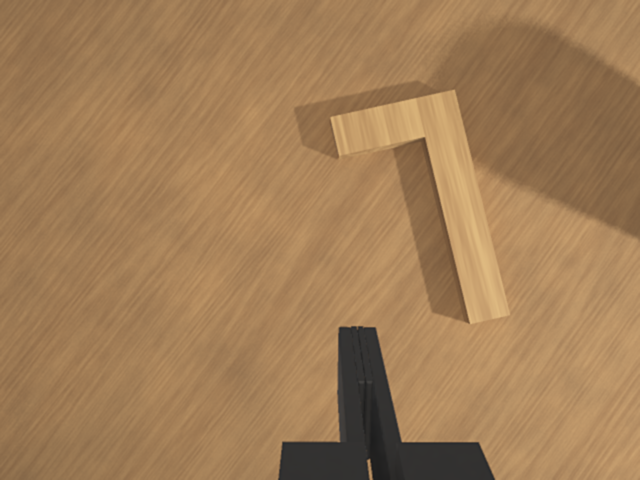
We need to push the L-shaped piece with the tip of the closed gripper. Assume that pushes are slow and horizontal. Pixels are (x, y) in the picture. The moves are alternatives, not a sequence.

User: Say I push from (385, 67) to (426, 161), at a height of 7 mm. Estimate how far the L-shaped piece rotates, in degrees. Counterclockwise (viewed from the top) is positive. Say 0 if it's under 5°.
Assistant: 0

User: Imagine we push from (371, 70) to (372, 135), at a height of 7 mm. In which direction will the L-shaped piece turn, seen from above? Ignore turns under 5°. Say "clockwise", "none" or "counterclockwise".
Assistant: counterclockwise

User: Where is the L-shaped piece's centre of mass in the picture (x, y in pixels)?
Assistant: (436, 185)
